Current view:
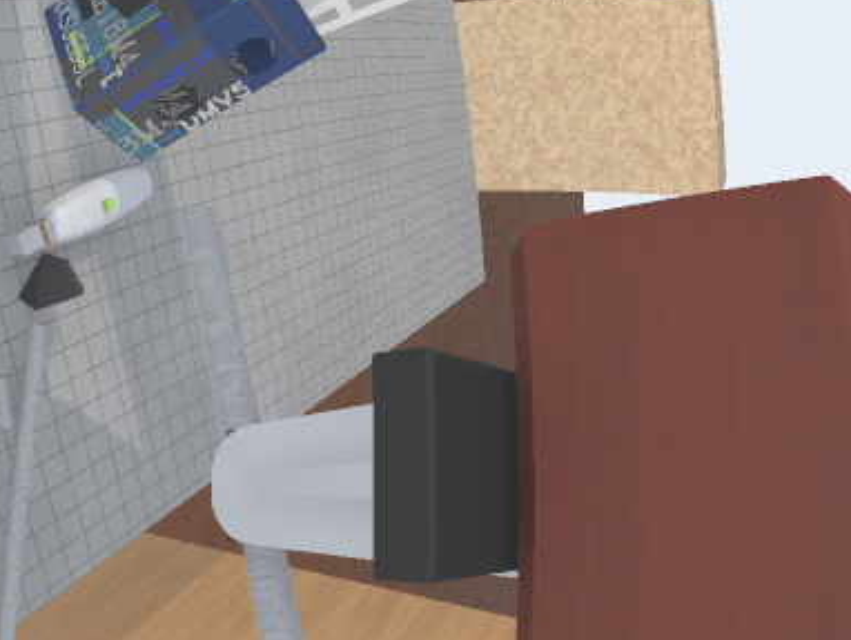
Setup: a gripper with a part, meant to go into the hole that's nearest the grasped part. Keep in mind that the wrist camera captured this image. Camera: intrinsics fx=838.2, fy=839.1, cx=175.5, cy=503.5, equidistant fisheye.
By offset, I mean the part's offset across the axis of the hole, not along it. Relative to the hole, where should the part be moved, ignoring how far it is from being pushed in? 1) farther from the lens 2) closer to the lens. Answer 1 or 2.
2
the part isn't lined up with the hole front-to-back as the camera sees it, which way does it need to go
forward, toward the camera
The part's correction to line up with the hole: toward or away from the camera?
Toward
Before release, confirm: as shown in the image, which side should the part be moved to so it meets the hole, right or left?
Right
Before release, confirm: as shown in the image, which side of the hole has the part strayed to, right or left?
Left
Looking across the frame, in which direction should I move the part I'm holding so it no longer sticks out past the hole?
To the right.
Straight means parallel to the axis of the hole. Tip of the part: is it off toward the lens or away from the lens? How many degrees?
Toward the lens, 3.6°
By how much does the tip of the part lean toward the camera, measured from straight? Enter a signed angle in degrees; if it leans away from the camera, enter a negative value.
3.6°
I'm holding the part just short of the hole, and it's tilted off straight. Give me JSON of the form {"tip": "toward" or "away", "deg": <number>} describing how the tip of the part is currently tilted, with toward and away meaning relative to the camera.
{"tip": "toward", "deg": 3.6}
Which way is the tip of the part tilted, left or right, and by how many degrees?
Right, 7.3 degrees
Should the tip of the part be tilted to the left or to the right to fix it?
The tip should be tilted to the left.
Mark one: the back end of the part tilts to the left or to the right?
left
